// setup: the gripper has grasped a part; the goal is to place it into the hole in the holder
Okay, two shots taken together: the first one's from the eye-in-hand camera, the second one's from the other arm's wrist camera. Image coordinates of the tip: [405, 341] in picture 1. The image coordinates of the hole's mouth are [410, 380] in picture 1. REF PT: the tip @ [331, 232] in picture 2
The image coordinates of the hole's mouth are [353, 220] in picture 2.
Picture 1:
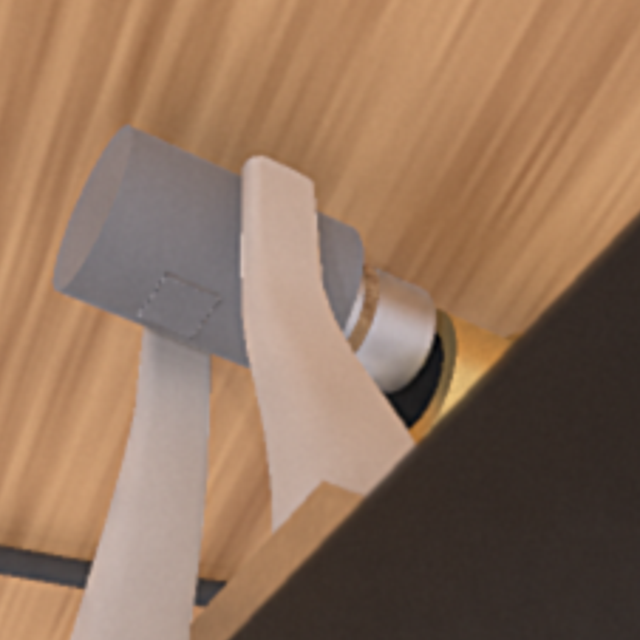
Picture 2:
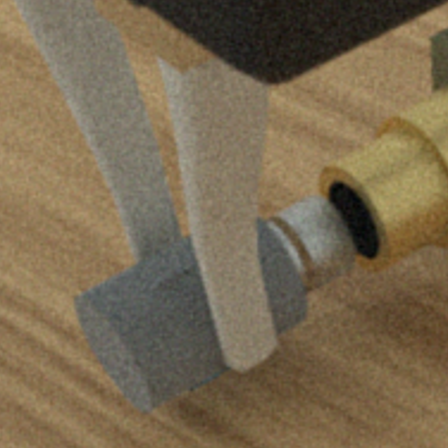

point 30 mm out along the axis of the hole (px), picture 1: [182, 284]
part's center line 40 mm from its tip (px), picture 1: [92, 207]
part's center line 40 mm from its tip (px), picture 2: [113, 355]
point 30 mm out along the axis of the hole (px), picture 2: [191, 311]
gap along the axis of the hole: 2.4 mm
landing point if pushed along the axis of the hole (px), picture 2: [344, 225]
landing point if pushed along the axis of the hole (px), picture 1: [422, 348]
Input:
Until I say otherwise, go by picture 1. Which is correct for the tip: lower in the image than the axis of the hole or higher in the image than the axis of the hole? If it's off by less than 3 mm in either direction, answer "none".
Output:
higher
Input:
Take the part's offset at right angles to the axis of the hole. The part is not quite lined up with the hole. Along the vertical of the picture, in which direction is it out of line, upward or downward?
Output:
Upward
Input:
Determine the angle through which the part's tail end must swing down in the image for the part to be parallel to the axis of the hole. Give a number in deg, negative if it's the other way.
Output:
0
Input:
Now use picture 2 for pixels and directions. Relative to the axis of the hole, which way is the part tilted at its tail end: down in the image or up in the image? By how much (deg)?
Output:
0°
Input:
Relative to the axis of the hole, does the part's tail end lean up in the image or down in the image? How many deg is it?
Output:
0°
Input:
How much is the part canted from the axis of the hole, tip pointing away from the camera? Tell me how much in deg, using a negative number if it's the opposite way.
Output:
0
